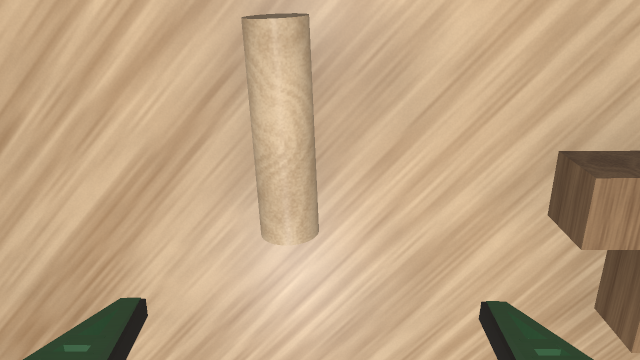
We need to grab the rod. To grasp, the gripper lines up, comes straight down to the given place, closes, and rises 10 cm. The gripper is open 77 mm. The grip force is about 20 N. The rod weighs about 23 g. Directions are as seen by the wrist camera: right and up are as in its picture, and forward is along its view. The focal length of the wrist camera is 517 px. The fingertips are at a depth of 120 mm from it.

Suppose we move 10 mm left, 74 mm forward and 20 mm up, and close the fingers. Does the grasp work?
No

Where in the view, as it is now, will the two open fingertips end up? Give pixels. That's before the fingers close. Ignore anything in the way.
[186, 204] and [392, 206]

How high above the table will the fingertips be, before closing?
27 mm
